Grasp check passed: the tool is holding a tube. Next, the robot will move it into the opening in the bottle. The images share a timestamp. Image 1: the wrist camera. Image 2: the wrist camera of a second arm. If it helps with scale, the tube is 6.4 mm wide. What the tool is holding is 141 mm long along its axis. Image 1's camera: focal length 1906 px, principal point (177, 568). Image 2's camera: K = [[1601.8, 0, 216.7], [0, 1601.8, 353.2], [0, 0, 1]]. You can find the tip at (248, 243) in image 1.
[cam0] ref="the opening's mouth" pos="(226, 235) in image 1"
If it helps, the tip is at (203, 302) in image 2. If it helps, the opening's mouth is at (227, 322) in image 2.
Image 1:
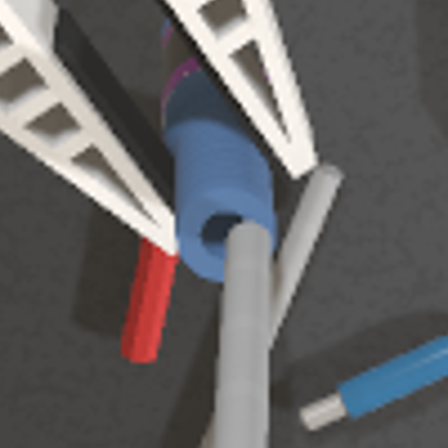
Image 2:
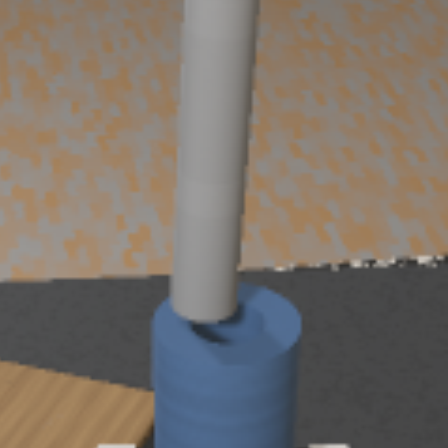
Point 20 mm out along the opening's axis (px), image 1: (229, 298)
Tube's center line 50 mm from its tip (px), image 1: (241, 416)
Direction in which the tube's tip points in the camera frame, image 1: [0.05, -0.55, 0.83]
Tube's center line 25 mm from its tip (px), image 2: (218, 67)
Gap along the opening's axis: 0.6 mm
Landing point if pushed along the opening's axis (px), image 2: (203, 307)
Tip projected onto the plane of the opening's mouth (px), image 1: (248, 241)
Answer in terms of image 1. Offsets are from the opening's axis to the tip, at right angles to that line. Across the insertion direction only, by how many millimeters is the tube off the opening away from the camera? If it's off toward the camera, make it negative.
+1.1 mm
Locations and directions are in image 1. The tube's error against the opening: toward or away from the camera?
Away
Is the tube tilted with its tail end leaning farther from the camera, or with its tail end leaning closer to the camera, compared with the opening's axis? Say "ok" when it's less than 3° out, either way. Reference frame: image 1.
ok
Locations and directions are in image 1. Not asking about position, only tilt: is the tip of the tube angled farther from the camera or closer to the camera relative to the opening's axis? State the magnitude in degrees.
0°
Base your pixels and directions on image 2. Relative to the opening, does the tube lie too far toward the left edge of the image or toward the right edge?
It lies too far toward the left edge.
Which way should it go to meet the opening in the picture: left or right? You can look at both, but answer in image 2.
Right
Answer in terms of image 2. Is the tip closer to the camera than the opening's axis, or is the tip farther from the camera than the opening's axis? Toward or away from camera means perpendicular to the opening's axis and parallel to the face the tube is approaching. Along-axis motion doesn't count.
Farther
